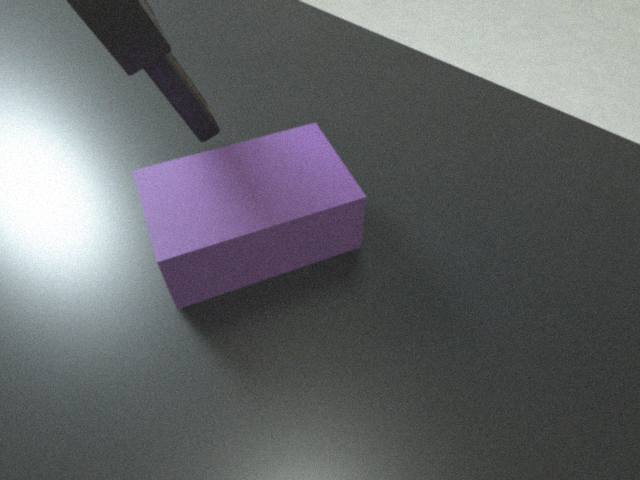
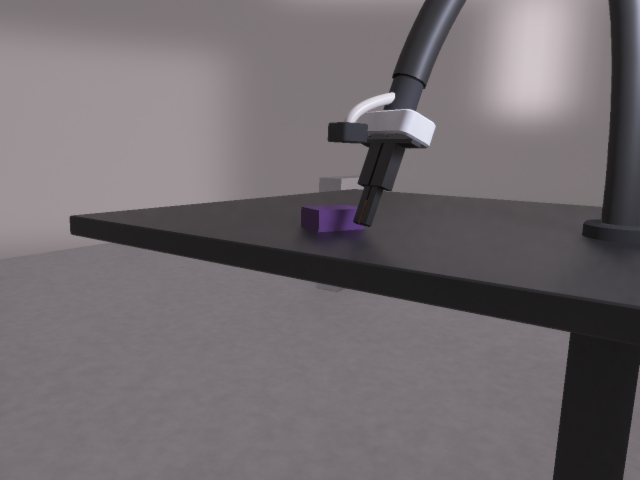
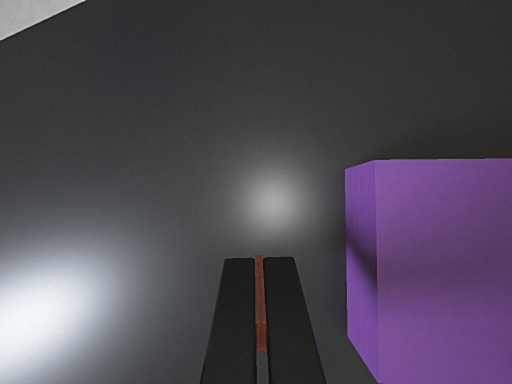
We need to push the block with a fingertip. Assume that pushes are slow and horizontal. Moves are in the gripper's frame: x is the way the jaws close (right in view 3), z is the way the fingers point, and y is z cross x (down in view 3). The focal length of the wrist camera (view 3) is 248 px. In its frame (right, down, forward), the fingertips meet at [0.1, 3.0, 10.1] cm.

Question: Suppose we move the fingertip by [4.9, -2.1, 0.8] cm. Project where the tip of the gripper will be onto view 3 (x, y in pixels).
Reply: [378, 206]

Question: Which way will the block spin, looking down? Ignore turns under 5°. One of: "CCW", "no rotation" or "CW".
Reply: CW
